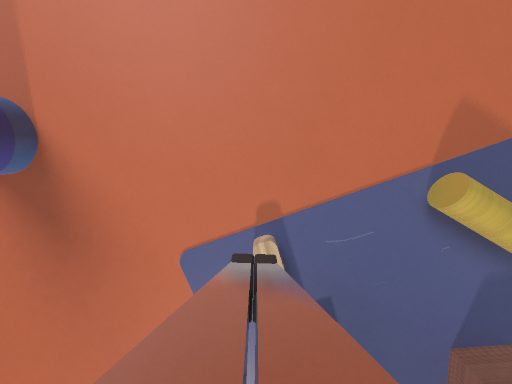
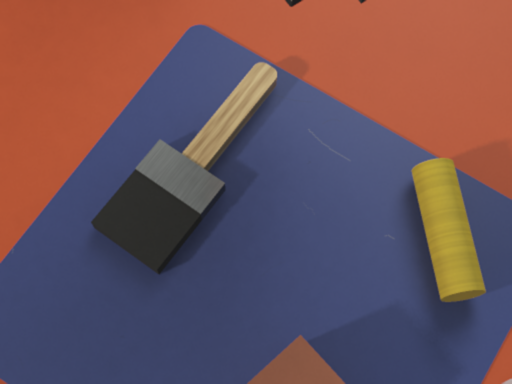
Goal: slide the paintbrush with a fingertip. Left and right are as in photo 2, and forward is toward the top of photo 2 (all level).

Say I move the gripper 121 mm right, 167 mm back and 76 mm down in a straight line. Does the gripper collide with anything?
Yes.
